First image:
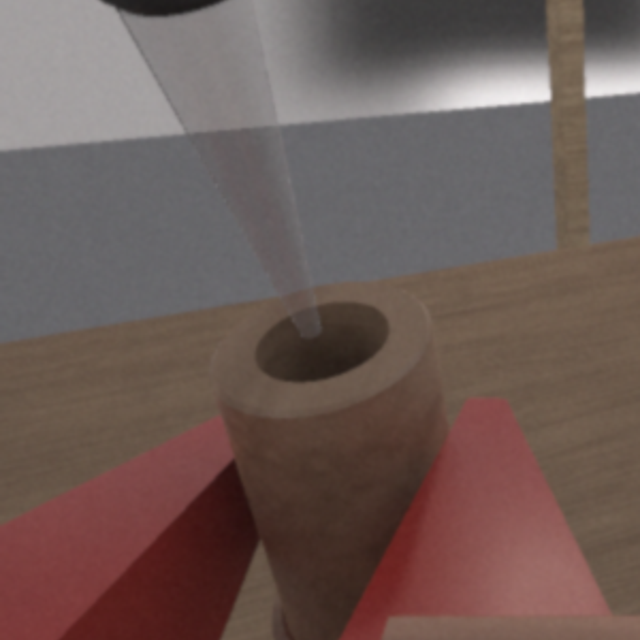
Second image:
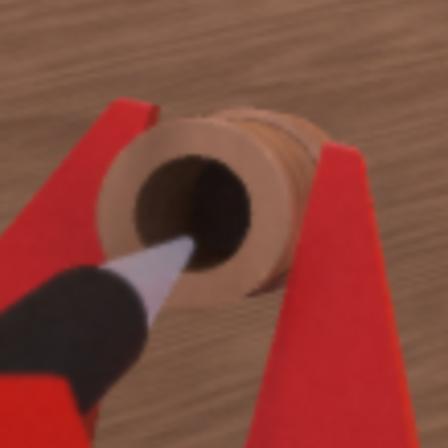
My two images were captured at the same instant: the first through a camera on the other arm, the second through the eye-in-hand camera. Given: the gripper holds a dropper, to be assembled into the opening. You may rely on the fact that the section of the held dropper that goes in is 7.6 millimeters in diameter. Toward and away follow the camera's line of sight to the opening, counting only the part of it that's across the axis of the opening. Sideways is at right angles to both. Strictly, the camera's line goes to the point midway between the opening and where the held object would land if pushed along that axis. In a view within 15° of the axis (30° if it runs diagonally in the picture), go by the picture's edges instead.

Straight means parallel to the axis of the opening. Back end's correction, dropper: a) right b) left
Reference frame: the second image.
a
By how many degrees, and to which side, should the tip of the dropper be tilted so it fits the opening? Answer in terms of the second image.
3° to the left
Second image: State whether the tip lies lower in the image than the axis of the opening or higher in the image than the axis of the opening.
Lower
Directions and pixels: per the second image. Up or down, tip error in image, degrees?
Up 7°
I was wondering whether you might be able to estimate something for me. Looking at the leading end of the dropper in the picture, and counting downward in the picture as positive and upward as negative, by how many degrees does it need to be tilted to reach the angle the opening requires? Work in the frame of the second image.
+7°
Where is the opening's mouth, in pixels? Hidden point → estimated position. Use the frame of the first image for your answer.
(323, 339)
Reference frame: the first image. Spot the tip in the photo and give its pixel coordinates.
(311, 331)
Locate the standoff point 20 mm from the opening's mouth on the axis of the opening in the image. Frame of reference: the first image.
(273, 127)
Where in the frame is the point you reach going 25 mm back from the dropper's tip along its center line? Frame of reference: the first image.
(208, 60)
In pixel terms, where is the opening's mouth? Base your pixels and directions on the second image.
(192, 213)
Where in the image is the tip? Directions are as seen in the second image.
(185, 245)
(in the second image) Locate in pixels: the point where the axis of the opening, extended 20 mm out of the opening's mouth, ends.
(149, 223)
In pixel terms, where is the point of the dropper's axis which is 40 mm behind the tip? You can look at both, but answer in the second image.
(48, 358)
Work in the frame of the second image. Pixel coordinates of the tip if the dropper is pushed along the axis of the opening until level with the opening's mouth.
(191, 243)
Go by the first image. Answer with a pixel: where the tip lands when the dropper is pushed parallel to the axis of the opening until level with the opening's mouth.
(318, 360)
